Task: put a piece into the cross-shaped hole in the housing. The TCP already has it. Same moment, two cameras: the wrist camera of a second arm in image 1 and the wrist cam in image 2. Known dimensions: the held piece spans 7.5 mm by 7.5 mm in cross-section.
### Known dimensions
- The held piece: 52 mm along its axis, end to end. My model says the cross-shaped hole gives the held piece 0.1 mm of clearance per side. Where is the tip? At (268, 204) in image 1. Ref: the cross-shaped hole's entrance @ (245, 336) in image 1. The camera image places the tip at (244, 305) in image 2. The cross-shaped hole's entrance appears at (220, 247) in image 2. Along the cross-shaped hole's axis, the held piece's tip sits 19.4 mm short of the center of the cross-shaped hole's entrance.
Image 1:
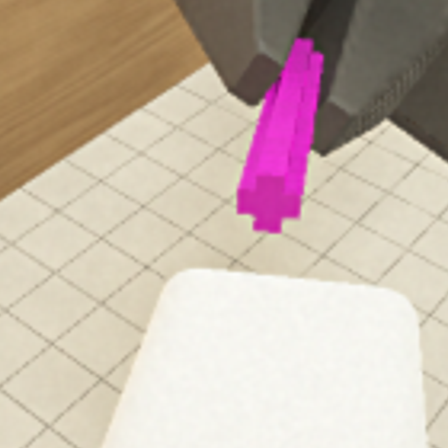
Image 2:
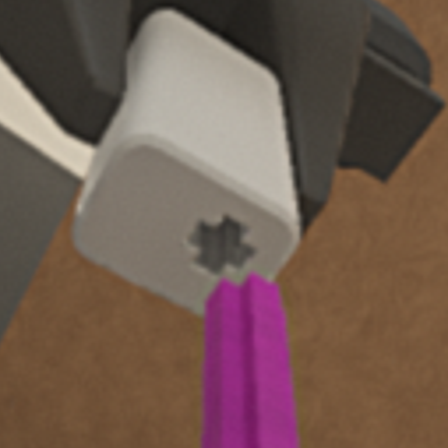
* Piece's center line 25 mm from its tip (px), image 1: (287, 122)
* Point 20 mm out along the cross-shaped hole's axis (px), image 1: (266, 237)
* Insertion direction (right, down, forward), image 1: [-0.11, 0.59, -0.80]
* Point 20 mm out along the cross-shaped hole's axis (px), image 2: (220, 341)
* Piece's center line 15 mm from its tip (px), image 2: (248, 397)
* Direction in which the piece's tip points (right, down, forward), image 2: [-0.04, -0.62, 0.79]
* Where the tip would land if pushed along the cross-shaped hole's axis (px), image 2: (241, 217)
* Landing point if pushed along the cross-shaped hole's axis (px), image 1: (247, 297)

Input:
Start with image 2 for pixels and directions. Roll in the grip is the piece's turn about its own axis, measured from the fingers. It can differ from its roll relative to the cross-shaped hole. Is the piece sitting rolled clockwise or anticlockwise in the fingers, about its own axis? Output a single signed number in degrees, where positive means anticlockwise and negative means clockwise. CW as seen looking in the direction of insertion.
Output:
-31

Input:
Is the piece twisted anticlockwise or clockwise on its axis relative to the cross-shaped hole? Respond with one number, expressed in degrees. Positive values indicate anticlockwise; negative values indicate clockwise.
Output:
0

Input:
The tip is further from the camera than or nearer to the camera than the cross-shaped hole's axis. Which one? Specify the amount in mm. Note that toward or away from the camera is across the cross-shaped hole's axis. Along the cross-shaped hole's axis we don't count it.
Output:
4.1 mm nearer

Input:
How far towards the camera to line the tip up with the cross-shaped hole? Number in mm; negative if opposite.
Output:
-4.1

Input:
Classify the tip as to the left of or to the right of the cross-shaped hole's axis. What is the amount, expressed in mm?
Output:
2.6 mm right

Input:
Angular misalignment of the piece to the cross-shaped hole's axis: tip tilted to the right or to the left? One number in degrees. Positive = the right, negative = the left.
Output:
0
